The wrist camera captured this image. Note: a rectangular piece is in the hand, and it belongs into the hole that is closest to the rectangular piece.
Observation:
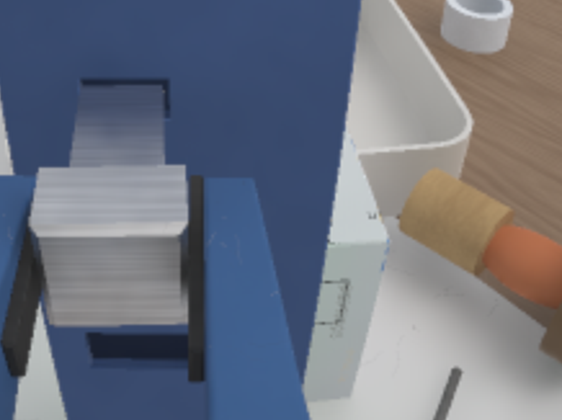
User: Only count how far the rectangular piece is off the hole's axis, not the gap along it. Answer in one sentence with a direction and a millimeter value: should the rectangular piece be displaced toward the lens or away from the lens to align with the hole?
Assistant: It should be displaced 2 mm away from the lens.

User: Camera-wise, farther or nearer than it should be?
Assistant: Nearer

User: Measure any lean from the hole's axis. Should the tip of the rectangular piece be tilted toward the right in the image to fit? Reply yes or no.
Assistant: yes

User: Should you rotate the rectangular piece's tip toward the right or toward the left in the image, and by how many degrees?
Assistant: Toward the right, 2.6°

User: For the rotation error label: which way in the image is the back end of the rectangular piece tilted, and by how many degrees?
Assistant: Right, 2.6°
